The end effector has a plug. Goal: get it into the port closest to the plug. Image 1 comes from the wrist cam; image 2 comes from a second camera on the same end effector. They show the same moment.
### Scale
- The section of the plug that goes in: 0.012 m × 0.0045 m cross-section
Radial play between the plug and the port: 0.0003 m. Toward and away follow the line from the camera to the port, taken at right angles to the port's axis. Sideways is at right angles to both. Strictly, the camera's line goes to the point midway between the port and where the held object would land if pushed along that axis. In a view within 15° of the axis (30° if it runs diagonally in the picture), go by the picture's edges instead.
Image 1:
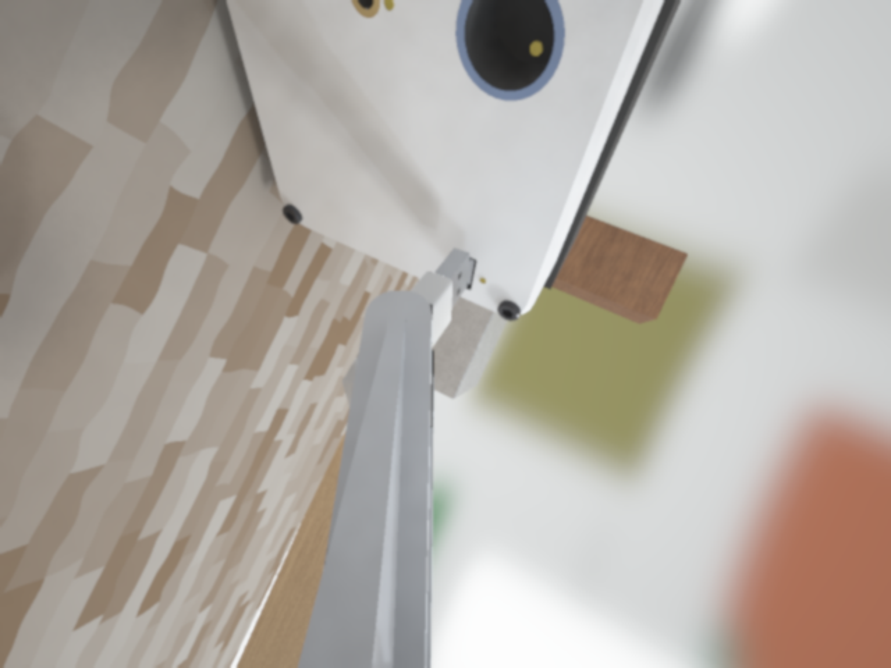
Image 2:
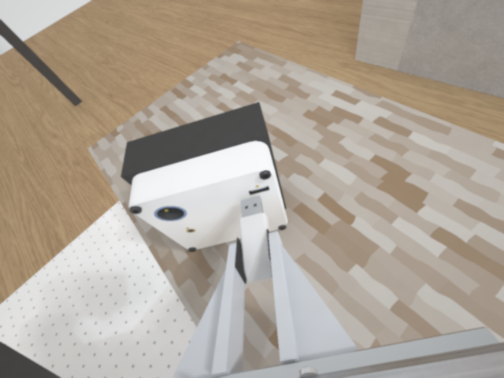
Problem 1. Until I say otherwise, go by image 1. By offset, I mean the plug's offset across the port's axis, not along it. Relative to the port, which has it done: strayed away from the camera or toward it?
toward
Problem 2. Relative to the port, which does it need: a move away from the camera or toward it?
away
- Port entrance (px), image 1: [465, 272]
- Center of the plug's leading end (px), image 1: [460, 267]
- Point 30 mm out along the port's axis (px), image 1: [411, 350]
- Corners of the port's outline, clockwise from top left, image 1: [460, 252], [477, 260], [470, 290], [455, 284]
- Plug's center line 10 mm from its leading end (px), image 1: [443, 291]
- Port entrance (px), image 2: [259, 190]
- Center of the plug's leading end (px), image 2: [250, 199]
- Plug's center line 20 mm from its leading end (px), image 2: [254, 230]
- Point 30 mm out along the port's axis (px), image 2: [268, 237]
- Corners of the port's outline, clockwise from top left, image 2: [248, 191], [268, 185], [269, 190], [250, 195]
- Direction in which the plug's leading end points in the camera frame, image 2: [-0.11, -0.84, 0.54]
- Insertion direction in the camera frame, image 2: [-0.16, -0.82, 0.55]
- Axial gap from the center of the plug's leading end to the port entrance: 4.5 mm
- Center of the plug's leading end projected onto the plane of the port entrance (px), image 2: [249, 193]
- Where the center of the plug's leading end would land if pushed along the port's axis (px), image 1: [468, 257]
